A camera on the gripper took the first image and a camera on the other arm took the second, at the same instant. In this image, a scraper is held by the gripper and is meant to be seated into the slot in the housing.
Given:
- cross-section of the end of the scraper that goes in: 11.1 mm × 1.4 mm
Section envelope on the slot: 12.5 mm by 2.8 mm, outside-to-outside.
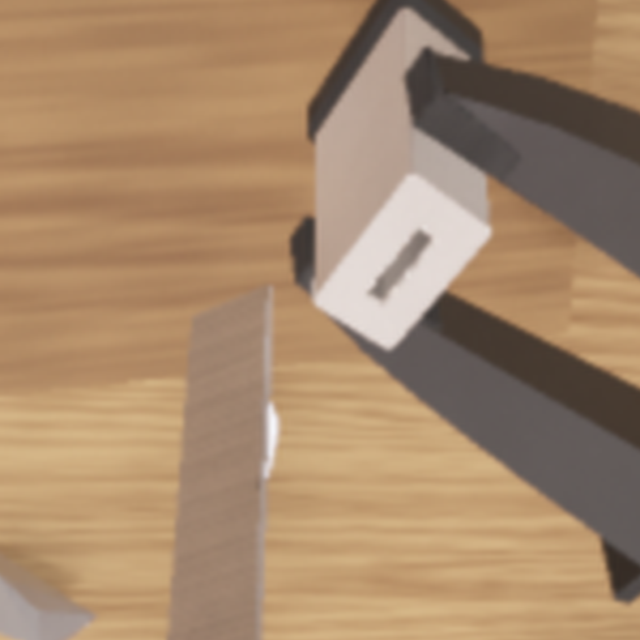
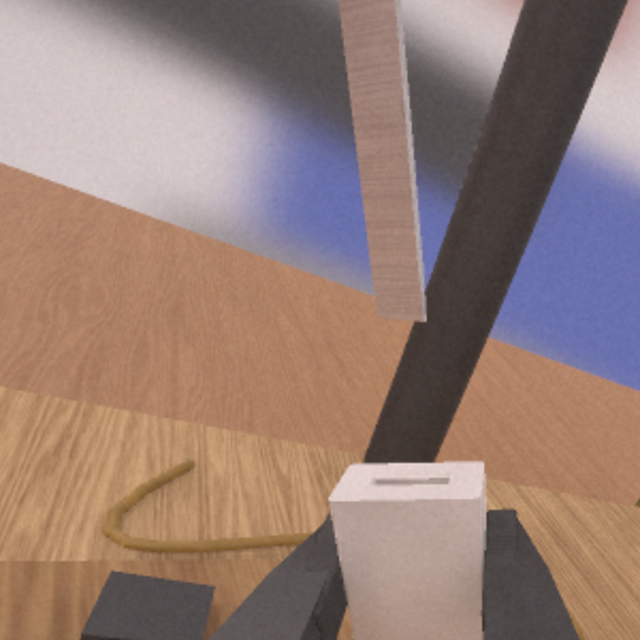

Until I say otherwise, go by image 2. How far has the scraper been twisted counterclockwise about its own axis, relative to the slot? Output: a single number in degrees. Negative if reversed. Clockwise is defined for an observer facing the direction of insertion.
-30
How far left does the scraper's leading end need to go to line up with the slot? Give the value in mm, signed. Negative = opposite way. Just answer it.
1.4
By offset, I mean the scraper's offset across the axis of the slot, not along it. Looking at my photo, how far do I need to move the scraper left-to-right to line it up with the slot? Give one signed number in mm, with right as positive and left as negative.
-1.4 mm
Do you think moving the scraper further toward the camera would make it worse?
No
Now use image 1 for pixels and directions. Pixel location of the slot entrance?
(399, 267)
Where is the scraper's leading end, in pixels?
(231, 302)
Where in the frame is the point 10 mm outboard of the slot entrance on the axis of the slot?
(401, 316)
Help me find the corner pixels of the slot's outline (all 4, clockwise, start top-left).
(418, 229), (434, 240), (382, 304), (366, 294)
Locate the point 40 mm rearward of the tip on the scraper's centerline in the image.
(218, 551)
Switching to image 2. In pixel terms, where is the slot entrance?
(410, 480)
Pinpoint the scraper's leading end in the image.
(401, 319)
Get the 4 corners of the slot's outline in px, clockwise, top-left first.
(375, 477), (448, 475), (447, 483), (371, 484)
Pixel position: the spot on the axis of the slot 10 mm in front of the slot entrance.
(404, 423)
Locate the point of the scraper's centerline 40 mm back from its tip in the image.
(375, 59)
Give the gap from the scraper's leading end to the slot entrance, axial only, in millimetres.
22.0 mm
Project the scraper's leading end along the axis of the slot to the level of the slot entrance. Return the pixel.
(413, 429)
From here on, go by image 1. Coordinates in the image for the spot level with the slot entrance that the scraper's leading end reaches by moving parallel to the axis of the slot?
(237, 188)
